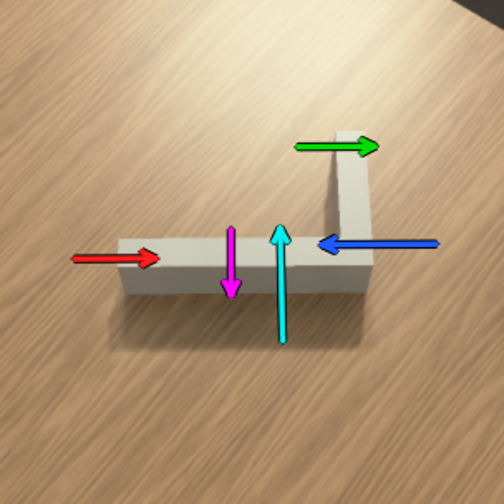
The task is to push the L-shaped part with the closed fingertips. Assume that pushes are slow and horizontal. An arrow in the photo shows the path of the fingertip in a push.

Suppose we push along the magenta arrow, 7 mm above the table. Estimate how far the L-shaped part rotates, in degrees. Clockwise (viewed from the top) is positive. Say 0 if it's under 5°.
-22
